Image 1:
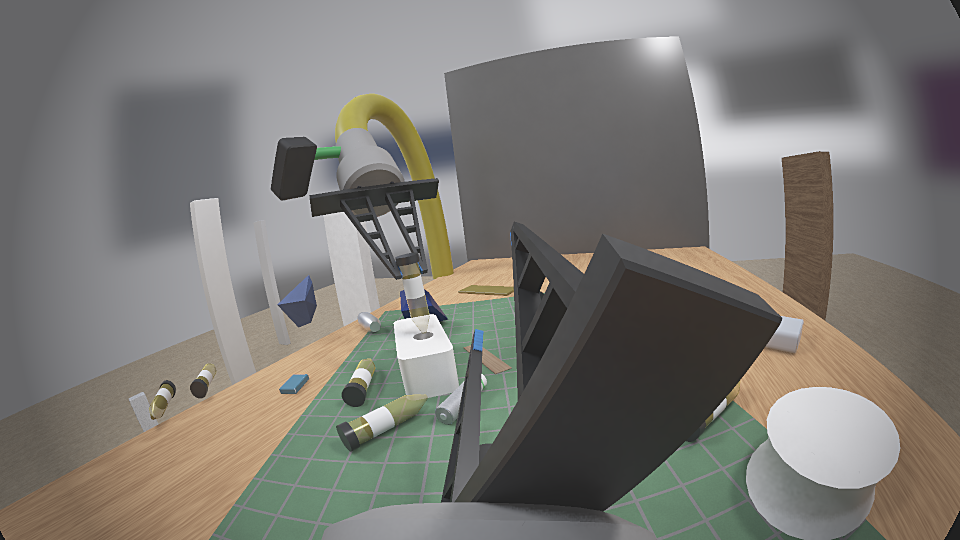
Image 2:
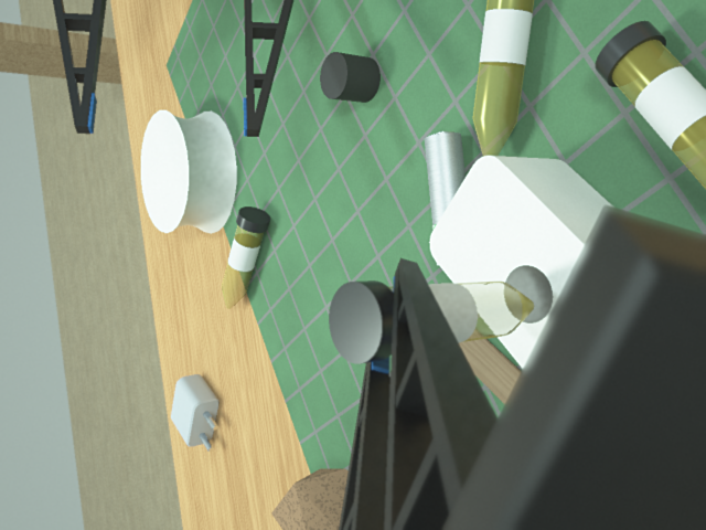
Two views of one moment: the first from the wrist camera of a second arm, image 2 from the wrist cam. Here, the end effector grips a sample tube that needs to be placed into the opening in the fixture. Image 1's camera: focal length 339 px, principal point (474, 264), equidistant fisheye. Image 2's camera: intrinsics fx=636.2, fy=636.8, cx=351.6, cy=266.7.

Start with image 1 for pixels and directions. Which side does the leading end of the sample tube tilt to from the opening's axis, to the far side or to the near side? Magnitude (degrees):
far side, 1 degree
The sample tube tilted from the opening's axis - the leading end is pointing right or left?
right
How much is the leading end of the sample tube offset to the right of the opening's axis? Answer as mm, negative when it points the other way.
+1
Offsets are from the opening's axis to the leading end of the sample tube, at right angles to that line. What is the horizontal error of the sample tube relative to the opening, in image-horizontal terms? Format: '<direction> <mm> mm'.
right 1 mm
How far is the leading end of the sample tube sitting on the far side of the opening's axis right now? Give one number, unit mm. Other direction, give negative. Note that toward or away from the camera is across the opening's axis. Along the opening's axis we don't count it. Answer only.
+3
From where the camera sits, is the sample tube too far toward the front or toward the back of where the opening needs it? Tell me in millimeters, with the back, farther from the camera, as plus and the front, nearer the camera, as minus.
+3 mm
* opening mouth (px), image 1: (423, 335)
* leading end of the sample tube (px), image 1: (424, 332)
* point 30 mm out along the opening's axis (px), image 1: (417, 301)
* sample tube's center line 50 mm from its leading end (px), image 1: (411, 275)
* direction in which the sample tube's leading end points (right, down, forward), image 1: [0.18, 0.96, 0.20]
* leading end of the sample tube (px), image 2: (528, 305)
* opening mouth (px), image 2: (527, 294)
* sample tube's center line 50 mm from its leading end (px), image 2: (407, 317)
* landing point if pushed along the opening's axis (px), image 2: (531, 305)
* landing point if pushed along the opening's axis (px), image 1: (424, 334)
